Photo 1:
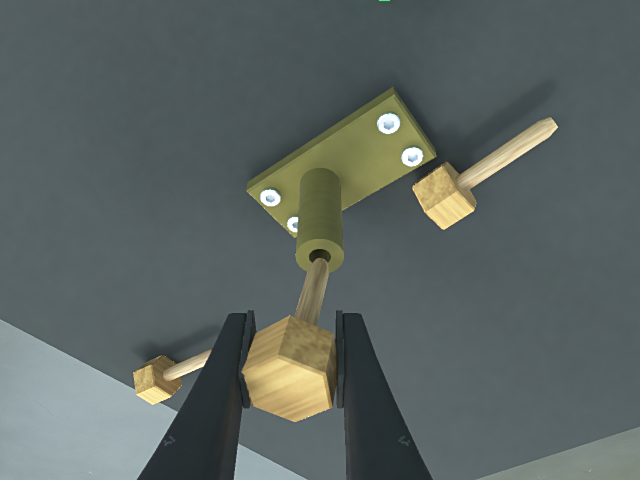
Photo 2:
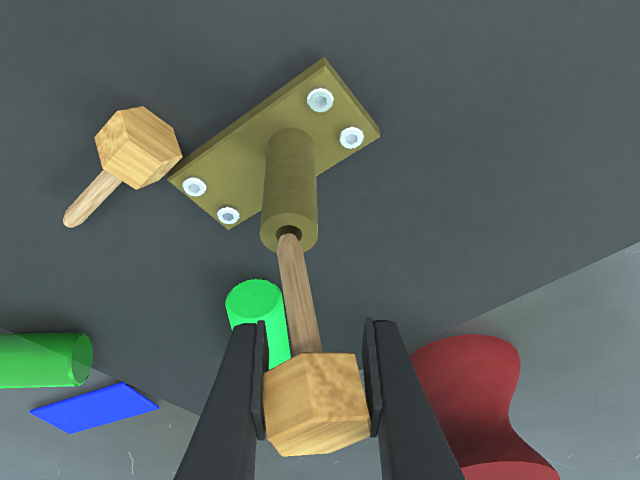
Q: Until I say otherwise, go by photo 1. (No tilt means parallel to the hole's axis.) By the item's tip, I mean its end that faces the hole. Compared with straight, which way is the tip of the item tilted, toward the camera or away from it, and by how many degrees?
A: Away from the camera, 8°
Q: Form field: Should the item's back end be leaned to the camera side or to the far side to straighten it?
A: The back end should be leaned 8° to the far side.
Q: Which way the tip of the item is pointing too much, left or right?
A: It points too much to the right.
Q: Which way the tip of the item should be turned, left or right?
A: It should be turned to the left.
